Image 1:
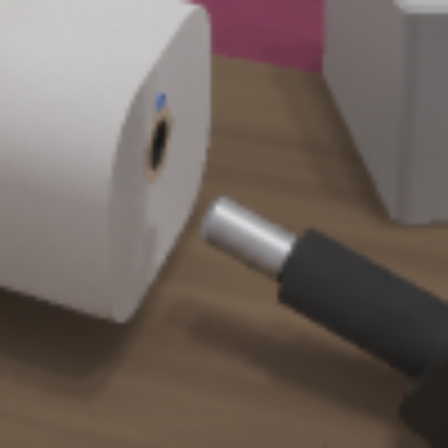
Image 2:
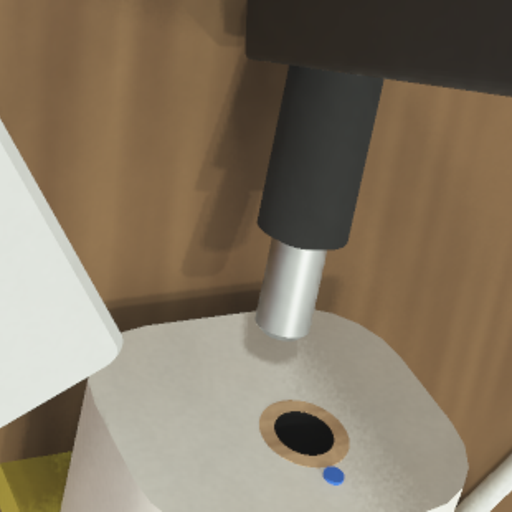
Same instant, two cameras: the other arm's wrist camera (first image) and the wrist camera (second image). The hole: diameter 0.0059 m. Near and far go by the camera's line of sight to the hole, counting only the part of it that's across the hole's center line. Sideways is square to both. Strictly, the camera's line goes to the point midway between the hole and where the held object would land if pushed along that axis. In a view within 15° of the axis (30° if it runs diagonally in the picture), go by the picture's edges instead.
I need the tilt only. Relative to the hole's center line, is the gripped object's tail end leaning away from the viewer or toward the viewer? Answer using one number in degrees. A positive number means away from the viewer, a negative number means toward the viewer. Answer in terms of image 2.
13
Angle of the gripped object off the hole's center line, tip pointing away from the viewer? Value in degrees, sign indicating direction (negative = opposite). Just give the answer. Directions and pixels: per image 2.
-13
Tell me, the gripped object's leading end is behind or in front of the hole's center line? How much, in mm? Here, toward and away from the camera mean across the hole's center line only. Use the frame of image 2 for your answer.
behind, 6 mm
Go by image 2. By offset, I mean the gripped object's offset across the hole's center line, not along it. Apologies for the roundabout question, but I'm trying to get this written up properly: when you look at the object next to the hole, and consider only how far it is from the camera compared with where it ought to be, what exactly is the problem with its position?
It's too far from the camera
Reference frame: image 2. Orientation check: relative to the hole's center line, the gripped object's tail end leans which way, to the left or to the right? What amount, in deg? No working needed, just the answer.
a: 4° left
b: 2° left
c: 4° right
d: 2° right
a
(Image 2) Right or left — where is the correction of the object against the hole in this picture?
Right
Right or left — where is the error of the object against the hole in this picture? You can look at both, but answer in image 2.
Left
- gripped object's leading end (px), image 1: (207, 215)
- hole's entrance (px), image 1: (158, 144)
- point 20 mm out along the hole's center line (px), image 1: (326, 190)
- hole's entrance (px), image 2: (304, 433)
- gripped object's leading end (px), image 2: (280, 331)
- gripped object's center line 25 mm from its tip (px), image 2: (331, 96)
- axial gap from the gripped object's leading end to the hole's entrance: 6 mm
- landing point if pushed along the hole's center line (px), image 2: (267, 378)
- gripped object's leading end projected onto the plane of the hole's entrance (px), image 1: (157, 201)
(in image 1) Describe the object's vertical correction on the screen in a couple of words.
Move it up
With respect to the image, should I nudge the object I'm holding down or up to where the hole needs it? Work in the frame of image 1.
up
